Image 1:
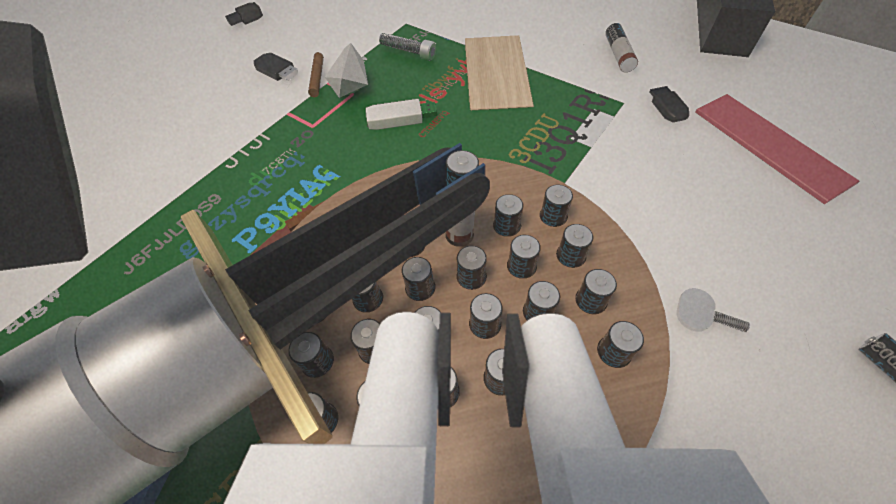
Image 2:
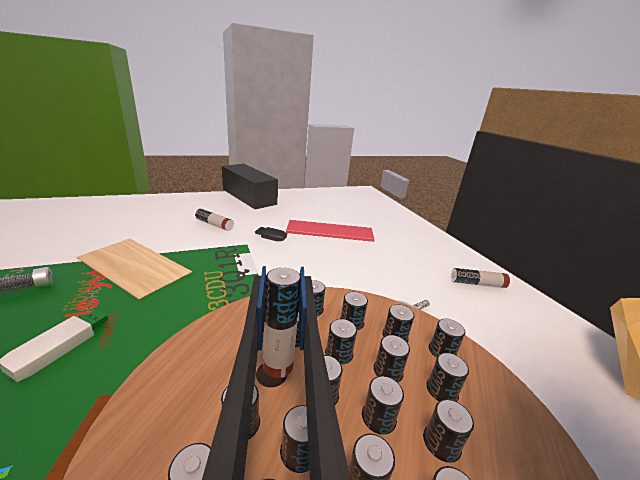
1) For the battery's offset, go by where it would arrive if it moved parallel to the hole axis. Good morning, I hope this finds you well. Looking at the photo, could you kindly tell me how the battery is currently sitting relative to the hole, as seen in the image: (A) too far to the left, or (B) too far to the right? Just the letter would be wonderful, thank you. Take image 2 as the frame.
B
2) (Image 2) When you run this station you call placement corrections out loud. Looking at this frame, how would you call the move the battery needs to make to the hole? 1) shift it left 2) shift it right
1
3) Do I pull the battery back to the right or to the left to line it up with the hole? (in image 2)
left
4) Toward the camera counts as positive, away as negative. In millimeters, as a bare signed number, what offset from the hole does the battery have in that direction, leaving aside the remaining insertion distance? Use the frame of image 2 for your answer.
2.3
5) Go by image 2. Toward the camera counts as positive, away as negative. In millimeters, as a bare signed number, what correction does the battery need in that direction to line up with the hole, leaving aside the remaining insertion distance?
-2.3
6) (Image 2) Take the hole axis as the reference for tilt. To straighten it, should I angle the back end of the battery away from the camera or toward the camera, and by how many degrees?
Toward the camera, 2.6 degrees
